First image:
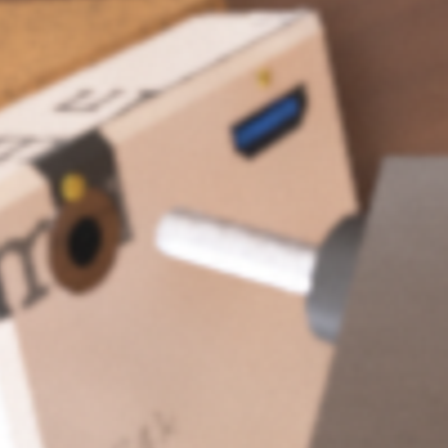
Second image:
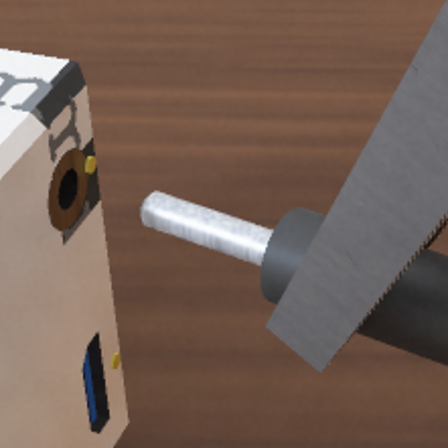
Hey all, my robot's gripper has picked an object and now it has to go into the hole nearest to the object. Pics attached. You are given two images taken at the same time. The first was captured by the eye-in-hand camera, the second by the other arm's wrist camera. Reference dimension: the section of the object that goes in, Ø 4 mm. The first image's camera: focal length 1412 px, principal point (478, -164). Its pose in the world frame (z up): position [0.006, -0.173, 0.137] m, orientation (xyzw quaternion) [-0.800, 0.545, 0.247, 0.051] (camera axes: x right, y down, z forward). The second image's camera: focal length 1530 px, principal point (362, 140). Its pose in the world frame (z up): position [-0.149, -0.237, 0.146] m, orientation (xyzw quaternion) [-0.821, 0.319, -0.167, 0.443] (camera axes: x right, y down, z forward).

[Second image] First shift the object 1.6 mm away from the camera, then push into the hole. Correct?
No. That move goes the wrong way. Swing the object's tail end 7° up in the image and 9° away from the camera, pivoting on its tip. Move the object 1.6 mm towards the camera. Then guide it straight in.
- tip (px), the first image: (168, 228)
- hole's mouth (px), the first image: (84, 241)
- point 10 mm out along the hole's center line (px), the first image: (169, 245)
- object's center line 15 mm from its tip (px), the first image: (310, 268)
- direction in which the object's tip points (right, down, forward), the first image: [-0.89, -0.10, 0.44]
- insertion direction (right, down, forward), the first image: [-0.88, 0.10, 0.47]
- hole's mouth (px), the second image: (67, 189)
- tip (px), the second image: (148, 207)
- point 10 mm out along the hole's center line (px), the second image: (150, 205)
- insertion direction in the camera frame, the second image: [-0.95, -0.16, 0.26]
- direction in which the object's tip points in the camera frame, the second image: [-0.87, -0.26, 0.42]
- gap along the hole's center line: 9.1 mm
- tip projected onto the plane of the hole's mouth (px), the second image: (73, 193)
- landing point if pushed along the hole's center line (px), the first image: (91, 224)
